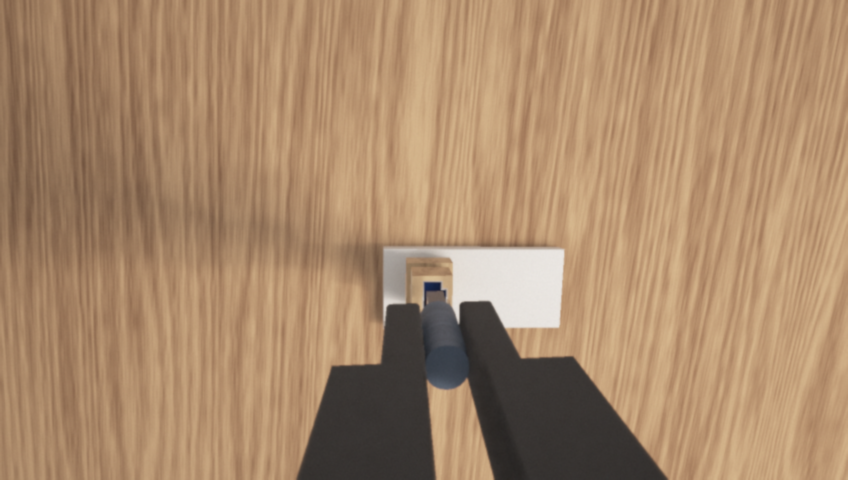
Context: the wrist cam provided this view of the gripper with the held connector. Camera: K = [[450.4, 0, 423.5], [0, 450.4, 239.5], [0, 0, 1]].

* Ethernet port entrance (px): [432, 296]
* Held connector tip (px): [434, 305]
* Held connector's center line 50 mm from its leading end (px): [446, 365]
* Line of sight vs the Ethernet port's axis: 17 degrees
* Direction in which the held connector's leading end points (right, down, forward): [-0.04, -0.21, 0.98]
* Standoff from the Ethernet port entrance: 11.9 mm
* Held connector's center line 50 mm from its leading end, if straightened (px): [450, 358]
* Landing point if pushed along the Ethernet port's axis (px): [432, 296]

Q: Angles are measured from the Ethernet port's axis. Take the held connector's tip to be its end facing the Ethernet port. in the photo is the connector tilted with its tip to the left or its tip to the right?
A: right

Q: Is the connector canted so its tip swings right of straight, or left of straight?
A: Right

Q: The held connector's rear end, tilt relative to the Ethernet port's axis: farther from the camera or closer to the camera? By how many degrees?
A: Farther, 2 degrees

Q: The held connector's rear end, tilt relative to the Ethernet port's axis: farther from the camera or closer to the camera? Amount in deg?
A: Farther, 2 degrees

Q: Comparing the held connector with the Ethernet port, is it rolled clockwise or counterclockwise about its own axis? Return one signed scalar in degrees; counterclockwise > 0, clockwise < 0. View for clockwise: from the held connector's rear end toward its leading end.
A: +2
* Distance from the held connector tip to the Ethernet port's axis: 0.0 mm
